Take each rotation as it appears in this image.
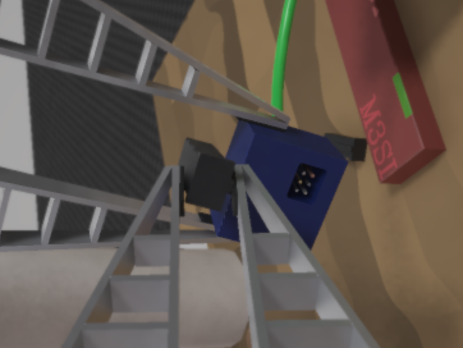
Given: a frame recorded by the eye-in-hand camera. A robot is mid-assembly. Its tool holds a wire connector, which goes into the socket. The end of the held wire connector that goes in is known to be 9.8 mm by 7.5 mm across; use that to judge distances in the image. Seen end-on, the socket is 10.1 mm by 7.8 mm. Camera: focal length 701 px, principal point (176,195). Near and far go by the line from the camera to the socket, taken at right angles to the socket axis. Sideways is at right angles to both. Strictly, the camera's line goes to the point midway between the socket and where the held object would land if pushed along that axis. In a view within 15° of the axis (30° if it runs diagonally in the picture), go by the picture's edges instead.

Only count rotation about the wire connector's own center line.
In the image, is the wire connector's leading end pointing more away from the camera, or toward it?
away
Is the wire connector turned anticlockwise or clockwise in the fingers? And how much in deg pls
clockwise, 17°
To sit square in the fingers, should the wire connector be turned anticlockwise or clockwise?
anticlockwise
